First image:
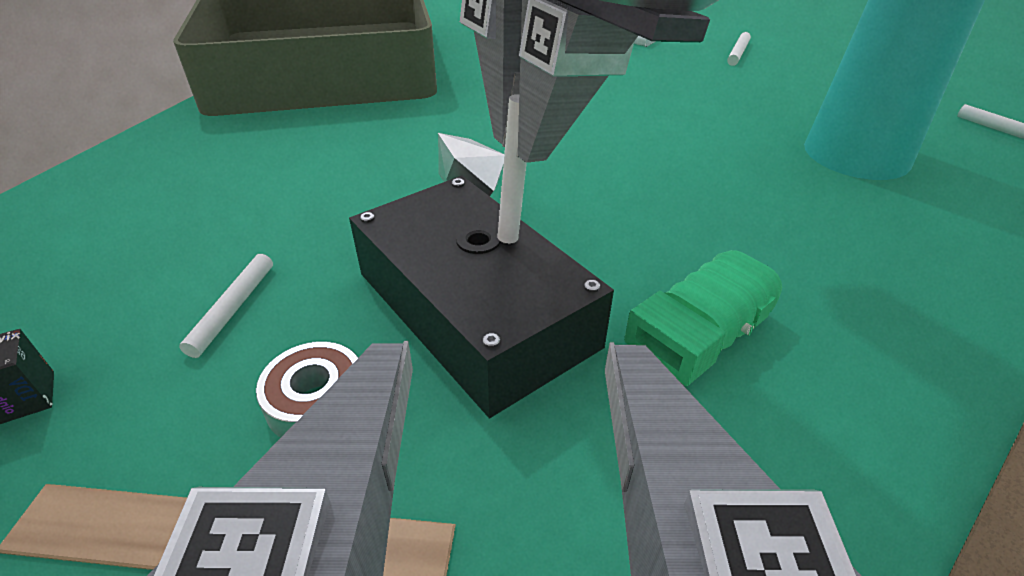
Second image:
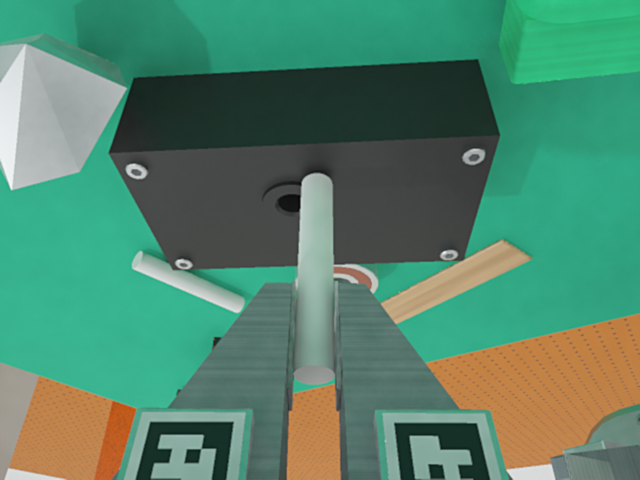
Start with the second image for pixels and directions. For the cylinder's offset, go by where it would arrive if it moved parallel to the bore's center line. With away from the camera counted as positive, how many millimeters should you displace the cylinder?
9.4 mm

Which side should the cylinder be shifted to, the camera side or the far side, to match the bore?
The far side, 9.4 mm.

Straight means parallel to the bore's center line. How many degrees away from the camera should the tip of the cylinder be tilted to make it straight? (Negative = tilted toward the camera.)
-5.8°

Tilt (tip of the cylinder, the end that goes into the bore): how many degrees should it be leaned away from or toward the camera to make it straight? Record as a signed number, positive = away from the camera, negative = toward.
-5.8°

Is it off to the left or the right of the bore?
right

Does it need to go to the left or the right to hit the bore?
left
